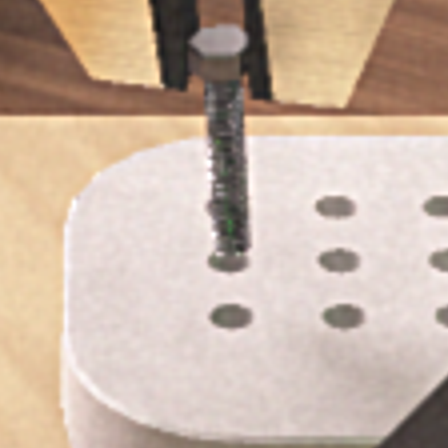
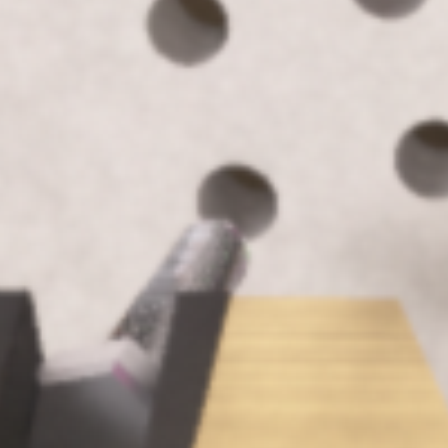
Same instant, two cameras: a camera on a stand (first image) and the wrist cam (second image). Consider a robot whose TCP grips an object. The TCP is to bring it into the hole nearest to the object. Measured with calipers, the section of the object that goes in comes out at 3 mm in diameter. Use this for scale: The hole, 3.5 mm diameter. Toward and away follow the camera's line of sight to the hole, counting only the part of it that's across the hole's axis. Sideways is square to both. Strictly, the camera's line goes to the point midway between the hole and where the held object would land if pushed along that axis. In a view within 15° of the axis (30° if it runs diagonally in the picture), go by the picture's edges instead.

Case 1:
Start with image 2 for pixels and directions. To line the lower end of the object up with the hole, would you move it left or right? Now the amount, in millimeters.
0.0 mm
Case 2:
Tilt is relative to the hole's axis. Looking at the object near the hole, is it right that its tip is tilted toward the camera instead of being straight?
Yes
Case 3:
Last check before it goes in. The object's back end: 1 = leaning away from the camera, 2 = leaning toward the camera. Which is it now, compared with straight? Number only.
1
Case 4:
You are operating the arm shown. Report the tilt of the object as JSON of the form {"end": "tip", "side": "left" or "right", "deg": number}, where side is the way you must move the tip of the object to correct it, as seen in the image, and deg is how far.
{"end": "tip", "side": "left", "deg": 3.3}
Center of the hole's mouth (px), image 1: [231, 316]
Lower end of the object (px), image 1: [232, 247]
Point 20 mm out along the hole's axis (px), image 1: [236, 87]
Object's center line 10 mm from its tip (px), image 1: [225, 131]
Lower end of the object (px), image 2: [213, 254]
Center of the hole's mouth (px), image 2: [237, 203]
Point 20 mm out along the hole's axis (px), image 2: [153, 388]
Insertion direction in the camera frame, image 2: [0.00, -0.25, 0.97]
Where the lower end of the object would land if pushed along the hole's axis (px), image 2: [235, 205]
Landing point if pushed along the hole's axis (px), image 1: [230, 317]
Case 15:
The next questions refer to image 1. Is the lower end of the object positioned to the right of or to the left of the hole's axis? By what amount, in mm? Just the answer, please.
Left, 0.1 mm
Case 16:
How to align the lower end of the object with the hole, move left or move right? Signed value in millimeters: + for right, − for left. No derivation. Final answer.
0.1
